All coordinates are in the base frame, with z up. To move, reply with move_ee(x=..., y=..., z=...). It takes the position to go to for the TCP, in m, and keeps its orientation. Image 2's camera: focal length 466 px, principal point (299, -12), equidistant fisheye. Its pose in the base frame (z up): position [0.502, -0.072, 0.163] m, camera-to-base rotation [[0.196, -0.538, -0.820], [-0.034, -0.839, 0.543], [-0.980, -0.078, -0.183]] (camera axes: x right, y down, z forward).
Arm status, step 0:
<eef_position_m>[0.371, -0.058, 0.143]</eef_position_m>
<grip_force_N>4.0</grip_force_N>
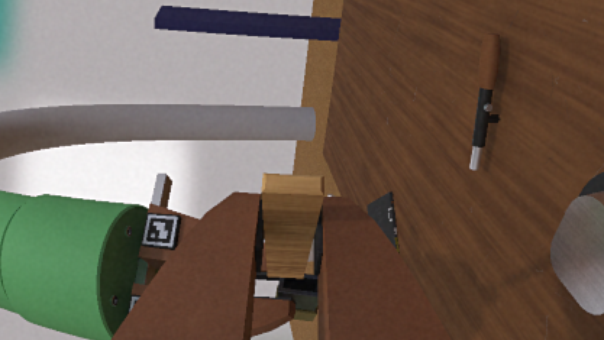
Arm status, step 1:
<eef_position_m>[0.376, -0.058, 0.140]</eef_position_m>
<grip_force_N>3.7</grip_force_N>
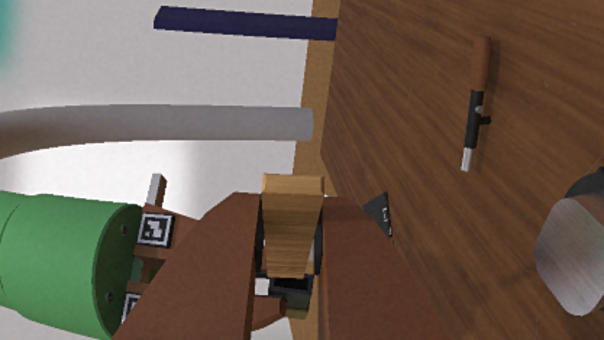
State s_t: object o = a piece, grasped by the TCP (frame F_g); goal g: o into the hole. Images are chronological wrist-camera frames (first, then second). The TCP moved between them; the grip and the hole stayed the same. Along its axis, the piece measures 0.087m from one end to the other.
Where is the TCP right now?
[0.376, -0.058, 0.140]
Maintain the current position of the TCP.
move_ee(x=0.376, y=-0.058, z=0.140)
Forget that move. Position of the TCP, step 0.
[0.371, -0.058, 0.143]
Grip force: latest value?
3.7 N
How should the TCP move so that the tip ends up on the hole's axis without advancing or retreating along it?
move_ee(x=0.376, y=-0.058, z=0.137)
